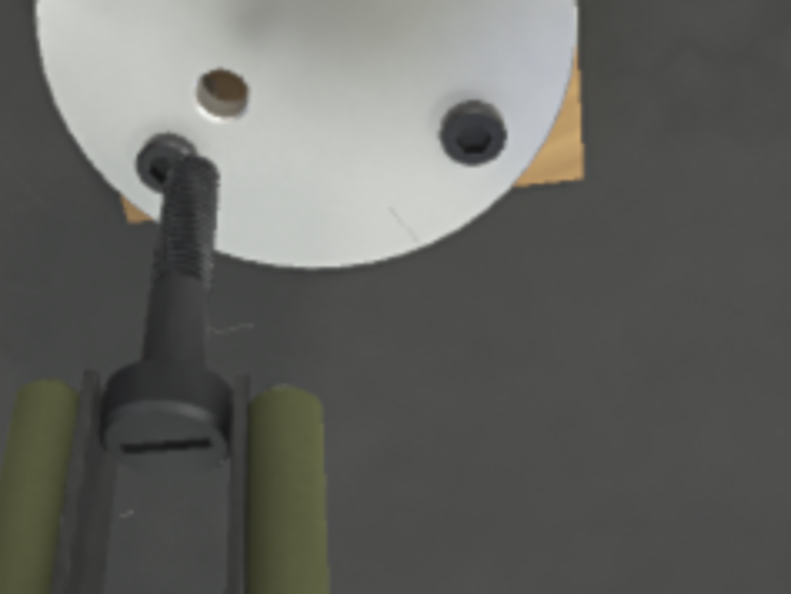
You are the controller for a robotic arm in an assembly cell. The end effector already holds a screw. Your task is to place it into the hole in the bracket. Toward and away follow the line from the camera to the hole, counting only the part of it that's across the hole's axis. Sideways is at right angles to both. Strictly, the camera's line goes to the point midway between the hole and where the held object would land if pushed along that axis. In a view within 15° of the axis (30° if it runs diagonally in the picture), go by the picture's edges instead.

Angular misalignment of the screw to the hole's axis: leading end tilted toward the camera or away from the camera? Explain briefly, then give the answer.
If it were straight, the screw would be seen about 33° from end-on
It's seen about 41° from end-on
Its tail end leans 41 - 33 = 8° away from the camera, so its leading end points toward the camera
So: toward
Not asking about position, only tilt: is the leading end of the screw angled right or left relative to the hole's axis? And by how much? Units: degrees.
9 degrees left
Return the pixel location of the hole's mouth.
(221, 95)
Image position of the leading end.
(193, 173)
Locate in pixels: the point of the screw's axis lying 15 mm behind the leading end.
(179, 298)
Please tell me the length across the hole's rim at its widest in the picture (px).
55
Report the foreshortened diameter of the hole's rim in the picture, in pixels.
48
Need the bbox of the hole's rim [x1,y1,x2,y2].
[194, 70, 248, 119]
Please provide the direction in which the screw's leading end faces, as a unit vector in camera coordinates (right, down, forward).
[-0.04, -0.59, 0.81]
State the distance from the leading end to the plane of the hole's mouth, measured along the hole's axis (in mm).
16.3
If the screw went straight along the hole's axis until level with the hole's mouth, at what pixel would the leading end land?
(221, 93)
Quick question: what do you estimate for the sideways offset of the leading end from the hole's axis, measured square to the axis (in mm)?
0.2
